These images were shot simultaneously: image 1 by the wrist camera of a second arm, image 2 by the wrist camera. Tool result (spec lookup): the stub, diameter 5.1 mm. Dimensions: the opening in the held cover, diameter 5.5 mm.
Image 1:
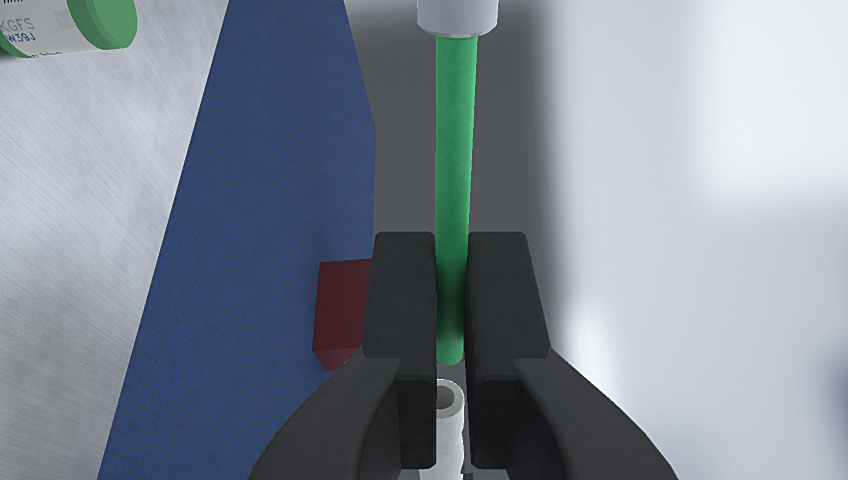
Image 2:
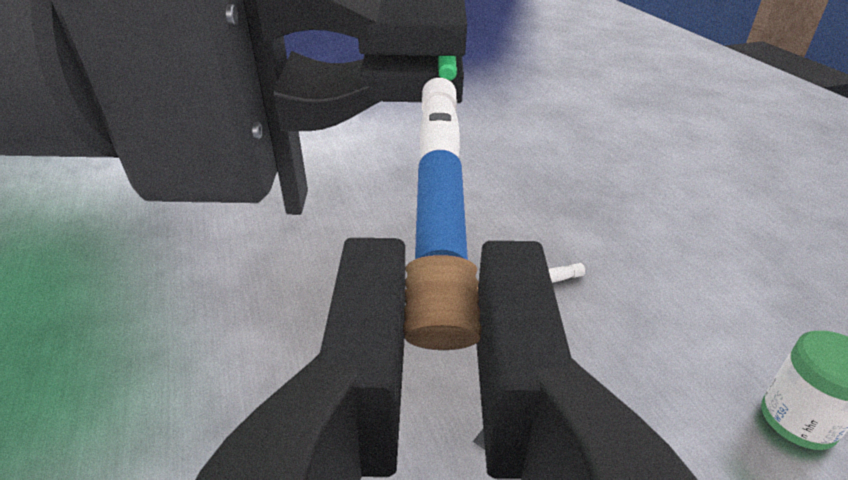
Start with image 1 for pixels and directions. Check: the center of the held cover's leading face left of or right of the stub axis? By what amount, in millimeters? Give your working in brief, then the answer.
Leading end at (440, 397), stub at (448, 357)
Gap along the axis ≈ 8.4 mm
Pushed straight on, it lands at (440, 367)
Its miss has a component of 7.8 px left
Scale that way ≈ 5.48 px/mm
Offset = 7.8 / 5.48 = 1.4 mm
Final answer: left, 1.4 mm
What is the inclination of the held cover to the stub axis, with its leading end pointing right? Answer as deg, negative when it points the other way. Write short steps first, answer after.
Leading end at (440, 397)
20 mm back along its center line: (441, 457)
If it were straight, that would be at (439, 456)
The difference has a component of 1.5 px right
At about 4.74 px/mm, that's 1.5 / 4.74 = 0.3 mm
Its back end leans asin(0.3 / 20) = 1° that way, so its leading end points left
Final answer: -1
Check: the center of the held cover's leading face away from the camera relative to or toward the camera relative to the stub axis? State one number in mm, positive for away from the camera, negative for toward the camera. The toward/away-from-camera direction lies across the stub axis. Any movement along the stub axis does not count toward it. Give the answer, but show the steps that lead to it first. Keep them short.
Image 1: leading end at (440, 397), stub at (448, 357)
Image 2: leading end at (439, 93), stub at (447, 73)
Let g be the gap along the axis, d the offset away from image 1's camera, and s the offset to the right in image 1
s ≈ -1.4 mm
In image 1 it looks 7.4 mm out along the axis: 0.66 g - 0.75 d - 0.01 s = 7.4
In image 2 it looks -2.6 mm across the axis (right is positive): 1.0 d + 0.06 s = -2.6
Solving: g = 8.3 mm, d = -2.5 mm
Final answer: -2.5
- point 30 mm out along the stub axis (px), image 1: (446, 450)
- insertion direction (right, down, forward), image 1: [0.00, -0.80, -0.59]
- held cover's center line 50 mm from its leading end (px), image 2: (440, 207)
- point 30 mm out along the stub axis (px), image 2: (450, 130)
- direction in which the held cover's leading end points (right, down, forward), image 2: [0.00, -0.66, 0.75]
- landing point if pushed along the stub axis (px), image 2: (438, 78)
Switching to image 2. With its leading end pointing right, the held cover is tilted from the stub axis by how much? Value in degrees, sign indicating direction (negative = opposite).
0
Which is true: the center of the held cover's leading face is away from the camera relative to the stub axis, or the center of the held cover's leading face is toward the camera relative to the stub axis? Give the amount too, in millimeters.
away, 1.3 mm
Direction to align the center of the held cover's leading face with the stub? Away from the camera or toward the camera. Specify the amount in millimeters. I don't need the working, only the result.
toward, 1.3 mm
